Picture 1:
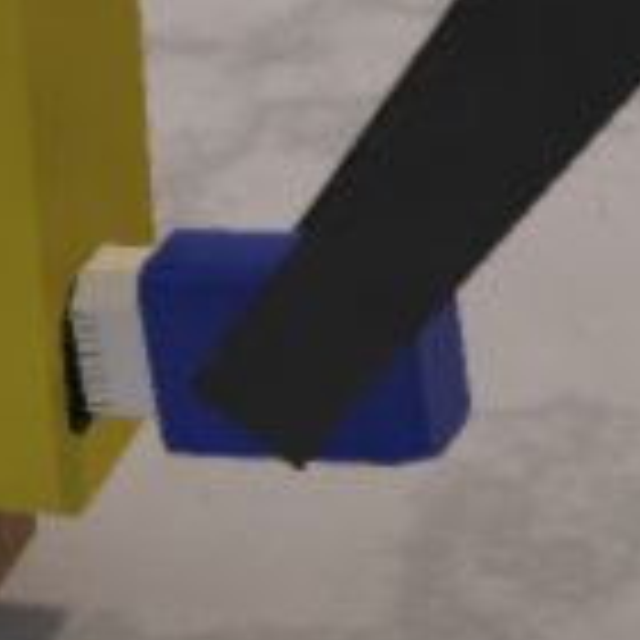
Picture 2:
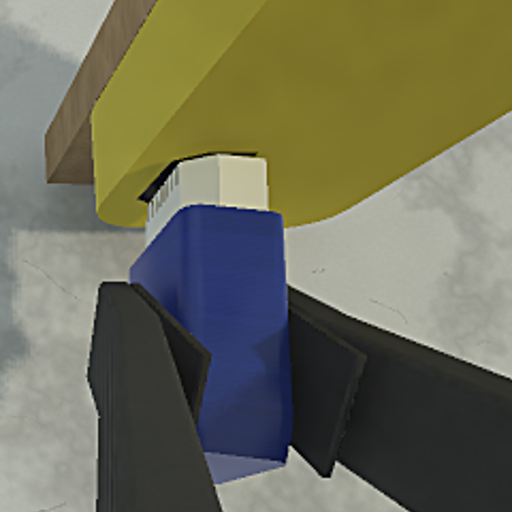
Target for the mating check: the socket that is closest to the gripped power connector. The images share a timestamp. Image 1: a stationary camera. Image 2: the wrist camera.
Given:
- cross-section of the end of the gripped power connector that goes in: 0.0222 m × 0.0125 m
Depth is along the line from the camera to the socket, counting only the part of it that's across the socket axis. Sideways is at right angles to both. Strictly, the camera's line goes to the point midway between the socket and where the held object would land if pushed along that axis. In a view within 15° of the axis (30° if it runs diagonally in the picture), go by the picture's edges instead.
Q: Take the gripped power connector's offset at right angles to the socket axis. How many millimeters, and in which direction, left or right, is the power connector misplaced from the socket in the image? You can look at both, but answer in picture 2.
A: 1 mm, right
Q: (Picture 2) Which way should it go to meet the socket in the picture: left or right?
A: Left
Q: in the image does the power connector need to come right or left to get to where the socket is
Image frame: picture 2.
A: left
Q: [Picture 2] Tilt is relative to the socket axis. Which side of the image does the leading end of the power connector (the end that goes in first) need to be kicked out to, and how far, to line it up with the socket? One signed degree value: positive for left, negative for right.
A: 3.7°
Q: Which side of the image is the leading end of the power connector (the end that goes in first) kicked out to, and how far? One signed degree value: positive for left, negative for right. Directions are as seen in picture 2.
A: -3.7°
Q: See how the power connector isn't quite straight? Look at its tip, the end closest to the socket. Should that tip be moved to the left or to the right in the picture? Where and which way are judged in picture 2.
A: Left
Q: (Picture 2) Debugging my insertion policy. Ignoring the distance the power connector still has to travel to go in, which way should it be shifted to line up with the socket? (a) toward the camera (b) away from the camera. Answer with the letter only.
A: b
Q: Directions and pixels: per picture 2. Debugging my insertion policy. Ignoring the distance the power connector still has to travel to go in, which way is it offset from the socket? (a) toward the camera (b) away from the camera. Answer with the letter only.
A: a
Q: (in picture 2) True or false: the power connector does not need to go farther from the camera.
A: False
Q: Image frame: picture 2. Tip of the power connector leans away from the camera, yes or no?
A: Yes
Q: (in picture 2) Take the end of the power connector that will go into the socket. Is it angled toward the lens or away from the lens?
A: Away from the lens
